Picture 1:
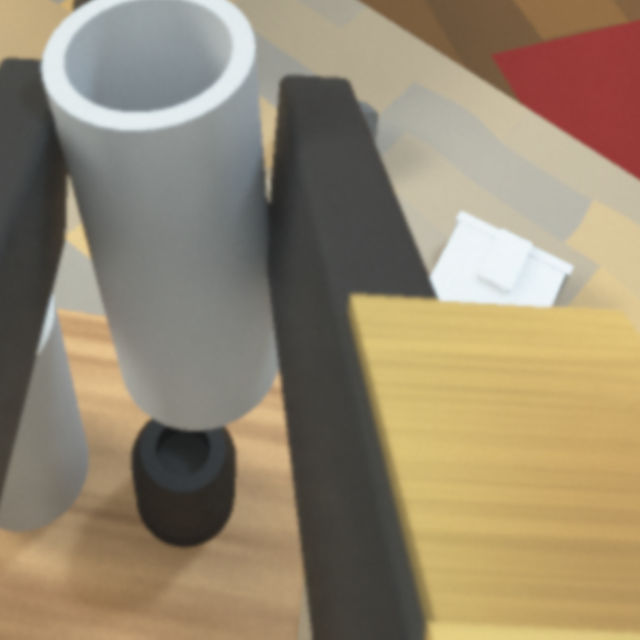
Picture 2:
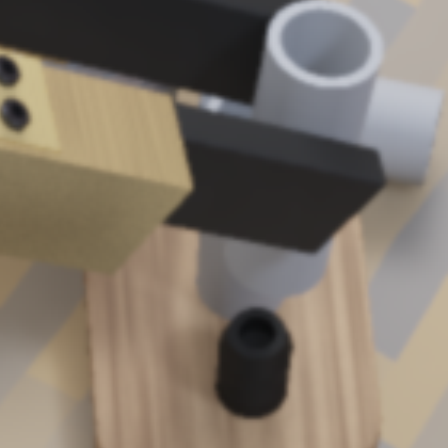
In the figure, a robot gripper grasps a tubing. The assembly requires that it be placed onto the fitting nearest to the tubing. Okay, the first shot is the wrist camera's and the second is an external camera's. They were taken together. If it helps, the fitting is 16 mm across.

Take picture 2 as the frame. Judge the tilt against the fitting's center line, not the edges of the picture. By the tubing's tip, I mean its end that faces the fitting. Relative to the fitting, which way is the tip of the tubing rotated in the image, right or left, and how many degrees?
Left, 5.1 degrees
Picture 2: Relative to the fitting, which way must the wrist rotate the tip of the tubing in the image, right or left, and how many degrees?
Right, 5.1 degrees
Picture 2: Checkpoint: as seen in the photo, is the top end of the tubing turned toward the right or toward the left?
right
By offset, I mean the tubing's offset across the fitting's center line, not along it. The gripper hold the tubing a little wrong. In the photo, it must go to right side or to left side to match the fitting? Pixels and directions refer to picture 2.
Left side
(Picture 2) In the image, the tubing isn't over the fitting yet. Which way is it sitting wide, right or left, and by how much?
Right, 2.0 mm
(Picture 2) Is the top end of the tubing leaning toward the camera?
No
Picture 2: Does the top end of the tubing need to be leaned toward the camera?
Yes
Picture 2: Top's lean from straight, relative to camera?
7.2° away from the camera.
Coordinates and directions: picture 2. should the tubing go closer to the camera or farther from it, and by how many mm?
farther from the camera, 2.1 mm
